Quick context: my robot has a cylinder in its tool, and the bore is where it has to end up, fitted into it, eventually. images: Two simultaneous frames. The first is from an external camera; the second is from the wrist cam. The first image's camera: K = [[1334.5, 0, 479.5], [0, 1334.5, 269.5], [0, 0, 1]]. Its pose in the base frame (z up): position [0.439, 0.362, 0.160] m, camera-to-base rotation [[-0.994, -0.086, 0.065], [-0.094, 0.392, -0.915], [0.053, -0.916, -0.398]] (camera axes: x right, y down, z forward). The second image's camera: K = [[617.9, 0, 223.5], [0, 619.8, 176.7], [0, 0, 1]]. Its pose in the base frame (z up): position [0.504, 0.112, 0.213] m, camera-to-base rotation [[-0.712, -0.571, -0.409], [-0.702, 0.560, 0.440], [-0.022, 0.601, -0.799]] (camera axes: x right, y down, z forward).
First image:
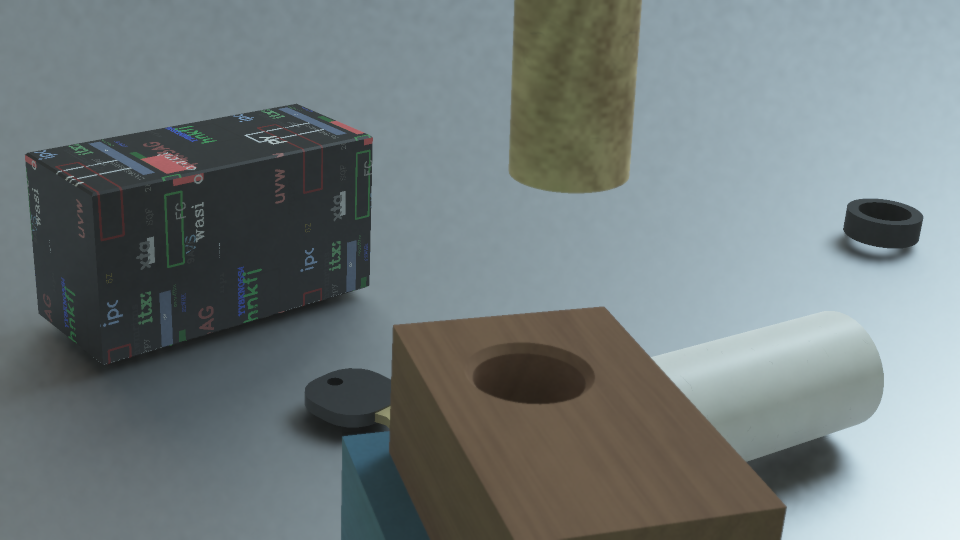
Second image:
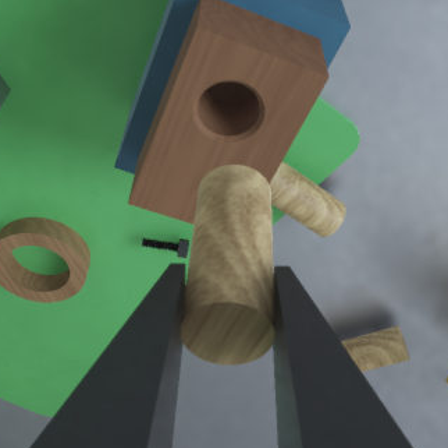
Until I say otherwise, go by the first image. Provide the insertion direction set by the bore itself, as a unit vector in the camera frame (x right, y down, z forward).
[-0.05, 0.92, 0.40]

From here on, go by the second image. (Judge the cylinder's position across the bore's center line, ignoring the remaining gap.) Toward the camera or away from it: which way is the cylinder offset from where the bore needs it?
Away

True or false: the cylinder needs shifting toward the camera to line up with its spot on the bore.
True

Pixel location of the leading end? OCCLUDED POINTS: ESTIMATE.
(234, 194)

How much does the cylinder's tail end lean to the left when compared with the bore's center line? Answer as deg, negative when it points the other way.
1

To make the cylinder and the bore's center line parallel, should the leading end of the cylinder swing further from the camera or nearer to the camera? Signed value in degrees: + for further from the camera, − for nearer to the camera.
-1

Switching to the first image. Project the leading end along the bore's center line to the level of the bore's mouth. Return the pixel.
(551, 375)

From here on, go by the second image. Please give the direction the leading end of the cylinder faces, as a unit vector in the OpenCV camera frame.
[0.05, -0.58, 0.81]

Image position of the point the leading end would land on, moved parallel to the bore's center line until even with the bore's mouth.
(235, 120)

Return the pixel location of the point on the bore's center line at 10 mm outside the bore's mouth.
(228, 131)

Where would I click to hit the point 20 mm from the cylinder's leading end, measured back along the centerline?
(231, 251)

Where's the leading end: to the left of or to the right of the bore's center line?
right

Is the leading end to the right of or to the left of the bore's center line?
right

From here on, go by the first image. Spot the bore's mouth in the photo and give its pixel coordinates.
(529, 371)

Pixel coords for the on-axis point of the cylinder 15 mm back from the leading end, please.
(574, 71)

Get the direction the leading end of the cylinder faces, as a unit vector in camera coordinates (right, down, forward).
[-0.02, 0.92, 0.40]

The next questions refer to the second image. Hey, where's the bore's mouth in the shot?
(228, 112)

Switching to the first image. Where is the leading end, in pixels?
(568, 172)

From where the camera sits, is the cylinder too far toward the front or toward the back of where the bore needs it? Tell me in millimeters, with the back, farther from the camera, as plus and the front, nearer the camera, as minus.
-1 mm

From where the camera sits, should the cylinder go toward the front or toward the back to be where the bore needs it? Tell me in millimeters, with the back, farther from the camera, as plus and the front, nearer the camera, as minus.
+1 mm
